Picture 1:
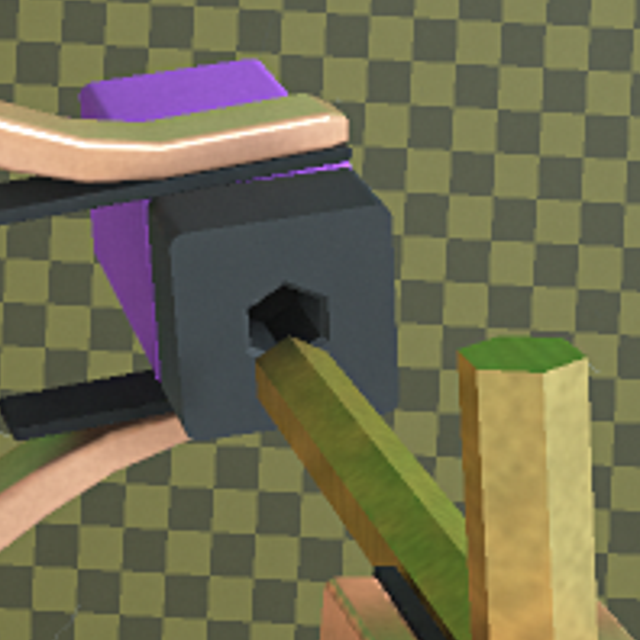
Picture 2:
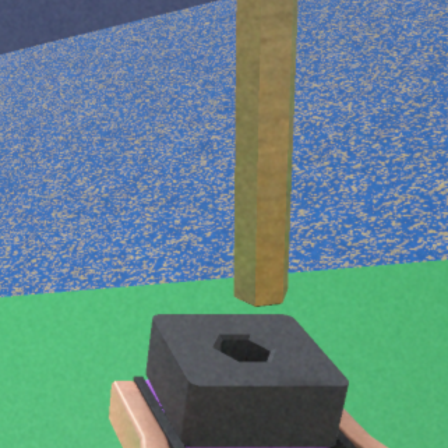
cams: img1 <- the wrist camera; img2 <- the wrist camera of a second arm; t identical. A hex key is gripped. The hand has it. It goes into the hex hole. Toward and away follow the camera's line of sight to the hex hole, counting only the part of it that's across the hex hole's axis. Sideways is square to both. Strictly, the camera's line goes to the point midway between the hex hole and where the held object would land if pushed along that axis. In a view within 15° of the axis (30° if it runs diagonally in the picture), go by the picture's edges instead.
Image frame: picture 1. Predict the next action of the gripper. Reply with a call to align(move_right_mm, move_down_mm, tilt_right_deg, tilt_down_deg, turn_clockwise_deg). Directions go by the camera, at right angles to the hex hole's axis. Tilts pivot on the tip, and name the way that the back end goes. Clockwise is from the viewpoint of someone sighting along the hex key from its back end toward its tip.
align(2.2, -0.3, 3, 8, -2)

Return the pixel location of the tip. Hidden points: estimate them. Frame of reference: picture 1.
(290,373)

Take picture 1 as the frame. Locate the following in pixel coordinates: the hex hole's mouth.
(286,325)

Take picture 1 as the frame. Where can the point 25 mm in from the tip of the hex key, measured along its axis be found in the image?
(369,477)

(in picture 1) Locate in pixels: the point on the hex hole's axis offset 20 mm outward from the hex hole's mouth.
(354,428)

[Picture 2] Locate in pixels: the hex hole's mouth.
(244,347)

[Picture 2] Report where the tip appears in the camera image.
(260,296)

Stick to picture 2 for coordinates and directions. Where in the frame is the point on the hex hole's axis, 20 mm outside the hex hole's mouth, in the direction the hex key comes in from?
(267,214)

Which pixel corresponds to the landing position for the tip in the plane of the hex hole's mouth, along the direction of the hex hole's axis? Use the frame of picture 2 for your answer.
(250,355)

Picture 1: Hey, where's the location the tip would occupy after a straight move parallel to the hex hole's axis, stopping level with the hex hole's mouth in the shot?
(262,328)
